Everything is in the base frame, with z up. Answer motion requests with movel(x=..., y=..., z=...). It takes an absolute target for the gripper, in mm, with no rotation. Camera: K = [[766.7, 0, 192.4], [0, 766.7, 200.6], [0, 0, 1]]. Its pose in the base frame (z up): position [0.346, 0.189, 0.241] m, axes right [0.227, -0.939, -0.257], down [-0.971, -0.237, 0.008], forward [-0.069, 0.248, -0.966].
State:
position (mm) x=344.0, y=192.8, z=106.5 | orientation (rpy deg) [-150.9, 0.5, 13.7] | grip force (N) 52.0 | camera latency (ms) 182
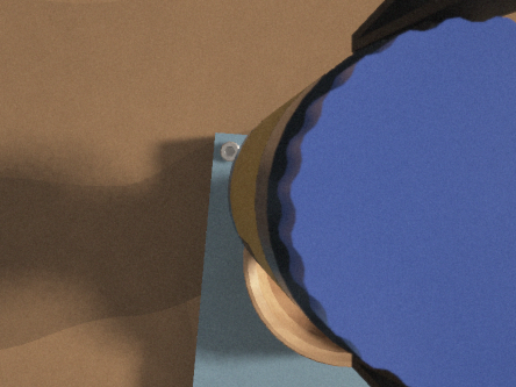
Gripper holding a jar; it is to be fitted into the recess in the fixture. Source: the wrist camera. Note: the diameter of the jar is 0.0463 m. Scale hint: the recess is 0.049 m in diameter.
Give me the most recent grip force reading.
52.0 N
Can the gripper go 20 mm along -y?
movel(x=344.0, y=172.8, z=106.5)
